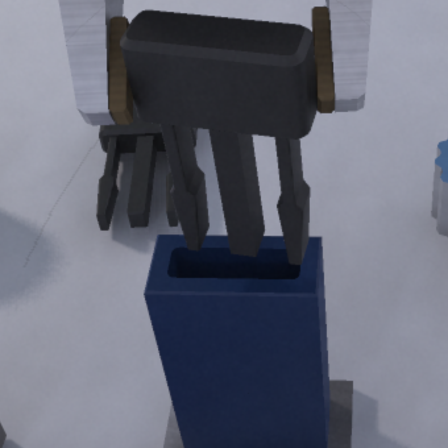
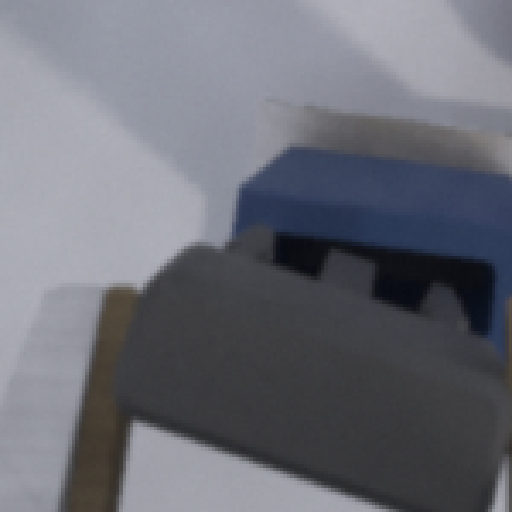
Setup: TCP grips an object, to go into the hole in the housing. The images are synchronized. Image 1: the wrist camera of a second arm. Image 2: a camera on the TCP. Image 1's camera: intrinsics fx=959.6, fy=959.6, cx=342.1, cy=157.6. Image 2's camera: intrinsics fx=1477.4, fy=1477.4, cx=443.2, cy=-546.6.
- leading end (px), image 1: [248, 243]
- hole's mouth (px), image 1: [234, 263]
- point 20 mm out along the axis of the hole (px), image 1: [222, 177]
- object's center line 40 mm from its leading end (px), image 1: [217, 46]
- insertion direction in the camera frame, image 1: [0.02, 0.72, 0.70]
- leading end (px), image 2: [344, 290]
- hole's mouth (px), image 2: [376, 285]
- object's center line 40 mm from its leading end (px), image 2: [314, 393]
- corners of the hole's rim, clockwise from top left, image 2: [265, 229], [497, 261], [490, 341], [253, 308]
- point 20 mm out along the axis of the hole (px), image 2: [365, 326]
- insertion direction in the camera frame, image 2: [0.00, 0.36, 0.93]
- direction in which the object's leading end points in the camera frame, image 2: [-0.01, 0.36, 0.93]
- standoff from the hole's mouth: 4.9 mm
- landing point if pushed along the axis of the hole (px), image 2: [347, 281]
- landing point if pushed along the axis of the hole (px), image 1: [251, 263]
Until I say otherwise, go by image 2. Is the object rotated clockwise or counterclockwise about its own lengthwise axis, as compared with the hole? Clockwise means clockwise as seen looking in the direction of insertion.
clockwise
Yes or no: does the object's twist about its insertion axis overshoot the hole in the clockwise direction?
Yes
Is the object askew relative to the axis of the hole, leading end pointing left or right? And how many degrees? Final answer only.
left, 1 deg
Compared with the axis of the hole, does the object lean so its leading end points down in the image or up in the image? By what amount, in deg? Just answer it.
0 deg
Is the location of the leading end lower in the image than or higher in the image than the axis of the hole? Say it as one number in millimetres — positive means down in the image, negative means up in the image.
-0.3
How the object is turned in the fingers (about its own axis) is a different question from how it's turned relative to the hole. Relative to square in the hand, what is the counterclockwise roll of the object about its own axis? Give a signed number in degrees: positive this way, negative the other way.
-16
